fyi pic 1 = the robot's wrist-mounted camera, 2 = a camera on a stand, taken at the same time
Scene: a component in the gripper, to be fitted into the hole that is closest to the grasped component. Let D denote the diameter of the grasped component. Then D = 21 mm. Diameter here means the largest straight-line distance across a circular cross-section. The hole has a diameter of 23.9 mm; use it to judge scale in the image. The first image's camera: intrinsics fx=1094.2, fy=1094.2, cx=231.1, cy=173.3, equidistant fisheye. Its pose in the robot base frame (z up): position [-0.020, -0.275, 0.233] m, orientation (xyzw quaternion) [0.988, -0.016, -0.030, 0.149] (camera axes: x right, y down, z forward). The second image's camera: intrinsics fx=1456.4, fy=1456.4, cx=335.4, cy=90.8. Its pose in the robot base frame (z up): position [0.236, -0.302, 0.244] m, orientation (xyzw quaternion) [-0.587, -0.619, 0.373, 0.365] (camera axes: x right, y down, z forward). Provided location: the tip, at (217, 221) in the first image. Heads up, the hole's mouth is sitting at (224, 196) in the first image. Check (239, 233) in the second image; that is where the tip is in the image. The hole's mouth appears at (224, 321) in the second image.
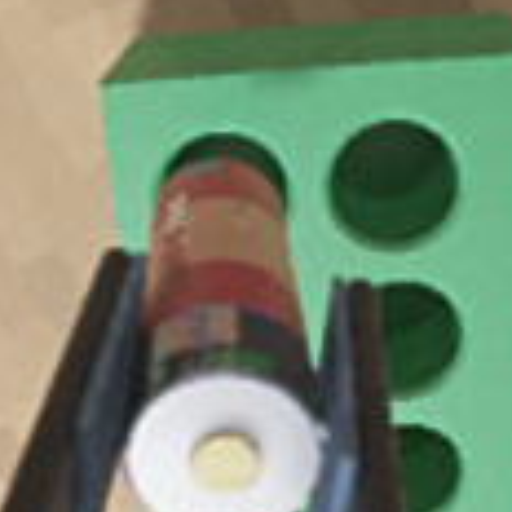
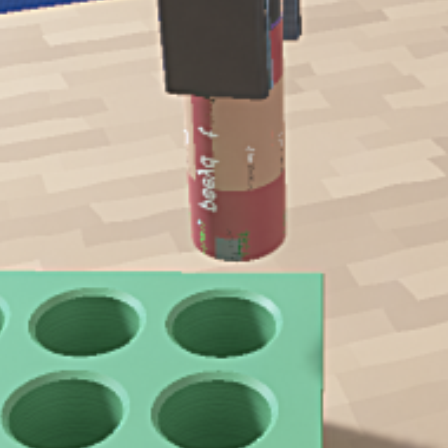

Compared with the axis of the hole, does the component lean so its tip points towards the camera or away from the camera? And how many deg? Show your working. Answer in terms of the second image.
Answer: If it were straight, the component would be seen about 57° from end-on
It's seen about 53° from end-on
Its back end leans 57 - 53 = 4° towards the camera, so its tip points away from the camera
So: 4° away
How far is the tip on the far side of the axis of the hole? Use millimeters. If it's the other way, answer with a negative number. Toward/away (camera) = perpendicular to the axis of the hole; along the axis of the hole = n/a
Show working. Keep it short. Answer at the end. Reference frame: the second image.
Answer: The second image: tip at (239, 233), hole at (224, 321)
The first image: tip at (217, 221), hole at (224, 196)
Let g be the gap along the axis, d the offset away from the second image's camera, and s the offset to the right in the second image
s ≈ 3.8 mm
In the second image it looks 19.0 mm out along the axis: 0.81 g + 0.59 d = 19.0
In the first image it looks -0.3 mm across the axis (right is positive): -0.94 d - 0.34 s = -0.3
Solving: g = 24.2 mm, d = -1.1 mm
So: -1.1
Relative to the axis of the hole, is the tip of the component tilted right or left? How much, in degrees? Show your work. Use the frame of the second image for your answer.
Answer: Tip at (239, 233)
30 mm back along its center line: (234, 118)
If it were straight, that would be at (236, 113)
The difference has a component of 2.4 px left
At about 4.77 px/mm, that's 2.4 / 4.77 = 0.5 mm
Its back end leans asin(0.5 / 30) = 1° that way, so its tip points right
So: 1° right
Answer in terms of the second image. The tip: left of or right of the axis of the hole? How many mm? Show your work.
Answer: Tip at (239, 233), hole at (224, 321)
Gap along the axis ≈ 24.3 mm
Pushed straight in, it lands at (240, 324)
Its miss has a component of 16.7 px right
Scale that way ≈ 4.4 px/mm
Offset = 16.7 / 4.4 = 3.8 mm
So: 3.8 mm right
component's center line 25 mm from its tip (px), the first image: (219, 283)
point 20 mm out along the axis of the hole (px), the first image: (216, 235)
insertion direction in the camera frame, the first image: [0.05, -0.30, 0.95]
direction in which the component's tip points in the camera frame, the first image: [-0.02, -0.30, 0.95]
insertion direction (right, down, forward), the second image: [-0.01, 0.89, 0.45]
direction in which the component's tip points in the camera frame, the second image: [0.00, 0.85, 0.52]
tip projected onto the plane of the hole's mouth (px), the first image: (226, 176)
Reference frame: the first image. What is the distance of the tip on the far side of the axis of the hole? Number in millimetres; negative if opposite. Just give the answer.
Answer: -3.9
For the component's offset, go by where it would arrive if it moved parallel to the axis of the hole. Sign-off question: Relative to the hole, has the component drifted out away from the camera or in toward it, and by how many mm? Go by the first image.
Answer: In toward the camera, 3.9 mm
